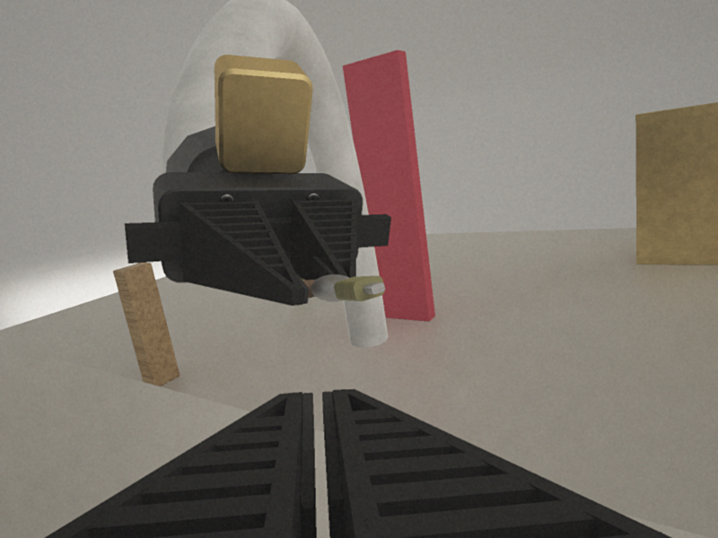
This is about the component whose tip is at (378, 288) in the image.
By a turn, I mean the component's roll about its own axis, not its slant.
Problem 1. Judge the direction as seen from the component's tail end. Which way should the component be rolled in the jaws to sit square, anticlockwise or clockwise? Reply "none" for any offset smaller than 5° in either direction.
anticlockwise
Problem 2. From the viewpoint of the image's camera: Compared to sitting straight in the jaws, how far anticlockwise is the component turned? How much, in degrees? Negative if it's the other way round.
9
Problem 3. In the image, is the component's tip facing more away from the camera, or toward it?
toward
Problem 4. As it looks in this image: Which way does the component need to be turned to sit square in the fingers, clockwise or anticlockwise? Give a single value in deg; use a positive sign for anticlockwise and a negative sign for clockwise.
-9
